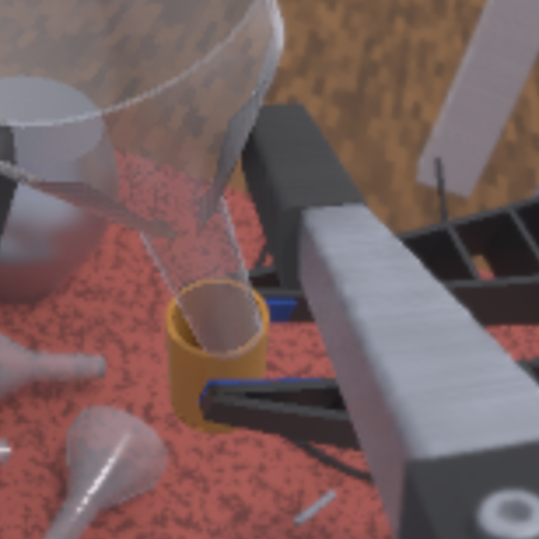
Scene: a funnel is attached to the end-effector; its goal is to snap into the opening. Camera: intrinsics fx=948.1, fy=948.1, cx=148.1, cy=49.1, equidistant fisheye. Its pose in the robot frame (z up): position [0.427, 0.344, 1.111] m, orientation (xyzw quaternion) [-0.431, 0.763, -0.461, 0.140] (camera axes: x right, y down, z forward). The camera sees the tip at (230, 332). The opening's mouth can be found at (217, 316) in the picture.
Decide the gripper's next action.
Tilt the funnel's tail end 14.7° right, pivoting on its tip. Move the funnel 2.6 mm left and 10.8 mm to the far side. Then guide it straight in.

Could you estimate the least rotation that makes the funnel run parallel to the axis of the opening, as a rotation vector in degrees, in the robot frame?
[12, -8, 0]

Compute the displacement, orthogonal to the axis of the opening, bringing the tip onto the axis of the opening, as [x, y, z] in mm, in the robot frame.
[9.9, -5.1, -0.1]

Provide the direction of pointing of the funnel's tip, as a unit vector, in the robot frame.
[-0.25, -0.40, -0.88]

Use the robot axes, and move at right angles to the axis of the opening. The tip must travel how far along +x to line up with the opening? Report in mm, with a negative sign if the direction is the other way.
9.9

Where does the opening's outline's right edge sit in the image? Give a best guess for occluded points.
(262, 316)

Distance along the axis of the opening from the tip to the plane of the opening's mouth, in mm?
8.6 mm

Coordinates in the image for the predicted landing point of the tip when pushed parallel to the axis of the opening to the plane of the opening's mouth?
(230, 361)

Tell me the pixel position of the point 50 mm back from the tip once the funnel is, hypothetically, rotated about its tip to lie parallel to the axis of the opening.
(235, 116)

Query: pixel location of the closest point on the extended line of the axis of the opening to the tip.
(217, 287)

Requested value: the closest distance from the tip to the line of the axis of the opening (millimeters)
11.1 mm

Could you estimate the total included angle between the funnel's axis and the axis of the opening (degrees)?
14.8°
